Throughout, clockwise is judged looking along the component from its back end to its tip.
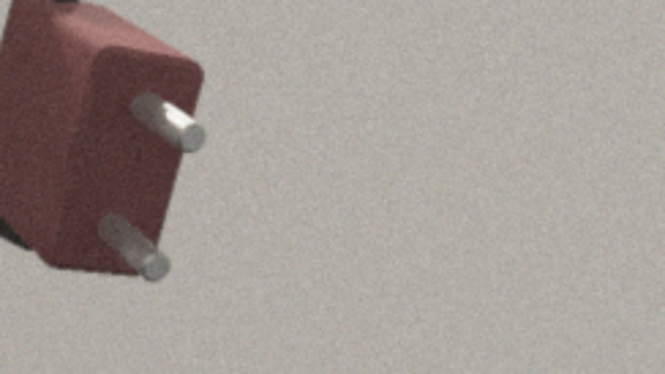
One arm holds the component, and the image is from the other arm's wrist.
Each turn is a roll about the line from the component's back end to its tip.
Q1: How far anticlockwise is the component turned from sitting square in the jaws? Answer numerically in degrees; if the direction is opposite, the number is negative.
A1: 8
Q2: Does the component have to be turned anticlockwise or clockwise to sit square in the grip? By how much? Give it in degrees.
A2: 8° clockwise
